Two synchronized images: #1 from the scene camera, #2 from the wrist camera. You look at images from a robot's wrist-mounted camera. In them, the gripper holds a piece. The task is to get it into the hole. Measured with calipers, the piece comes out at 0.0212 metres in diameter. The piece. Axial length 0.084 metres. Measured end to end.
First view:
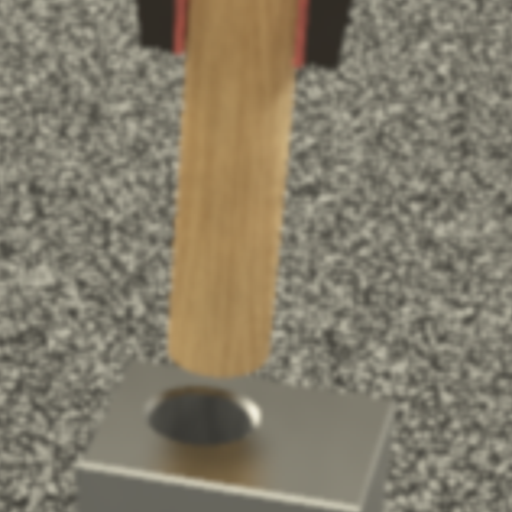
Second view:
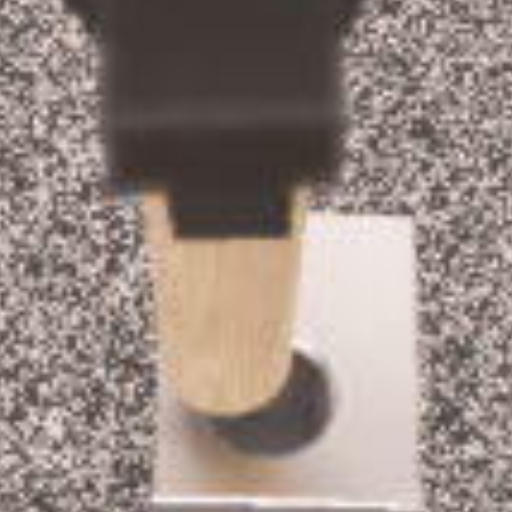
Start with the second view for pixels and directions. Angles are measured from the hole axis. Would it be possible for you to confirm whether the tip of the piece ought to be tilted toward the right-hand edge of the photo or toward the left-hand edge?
It ought to be tilted toward the right-hand edge.

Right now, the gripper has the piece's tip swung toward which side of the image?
Left

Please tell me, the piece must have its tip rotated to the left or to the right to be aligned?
To the right.

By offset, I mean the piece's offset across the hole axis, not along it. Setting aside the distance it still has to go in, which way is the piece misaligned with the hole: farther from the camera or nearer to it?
Farther

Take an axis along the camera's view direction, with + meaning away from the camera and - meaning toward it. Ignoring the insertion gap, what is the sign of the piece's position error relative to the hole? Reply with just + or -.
+

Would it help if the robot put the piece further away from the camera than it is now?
No

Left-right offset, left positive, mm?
6.6 mm
